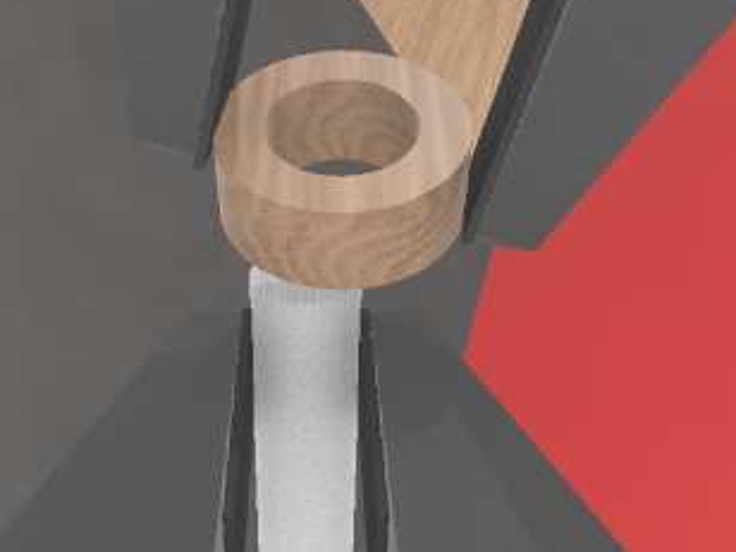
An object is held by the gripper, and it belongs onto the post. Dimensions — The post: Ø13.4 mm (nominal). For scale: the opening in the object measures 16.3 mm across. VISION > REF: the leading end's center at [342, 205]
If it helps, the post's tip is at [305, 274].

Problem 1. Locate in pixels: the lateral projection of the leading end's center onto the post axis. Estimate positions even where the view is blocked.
[305, 193]

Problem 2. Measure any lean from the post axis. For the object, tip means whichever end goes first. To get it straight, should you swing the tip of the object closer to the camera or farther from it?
closer

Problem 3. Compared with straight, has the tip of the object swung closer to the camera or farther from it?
farther

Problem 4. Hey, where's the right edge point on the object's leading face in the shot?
[463, 204]

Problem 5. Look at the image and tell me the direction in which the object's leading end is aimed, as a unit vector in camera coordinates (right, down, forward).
[0.03, 0.63, 0.77]

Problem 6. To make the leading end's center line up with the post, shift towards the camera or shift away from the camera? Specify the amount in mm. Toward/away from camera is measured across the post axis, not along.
3 mm away

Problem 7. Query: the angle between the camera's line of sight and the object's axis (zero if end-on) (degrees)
49

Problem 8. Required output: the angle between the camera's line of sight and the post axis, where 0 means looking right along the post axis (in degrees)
60

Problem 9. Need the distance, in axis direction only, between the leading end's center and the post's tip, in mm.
11

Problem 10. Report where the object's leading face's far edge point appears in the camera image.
[341, 130]

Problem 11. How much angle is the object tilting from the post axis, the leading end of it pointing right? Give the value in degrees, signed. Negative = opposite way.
1

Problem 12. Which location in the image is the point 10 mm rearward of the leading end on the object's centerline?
[341, 132]

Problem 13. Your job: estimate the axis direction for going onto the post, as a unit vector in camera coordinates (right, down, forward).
[0.00, 0.80, 0.60]

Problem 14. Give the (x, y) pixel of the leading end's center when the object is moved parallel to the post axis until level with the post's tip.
[340, 286]
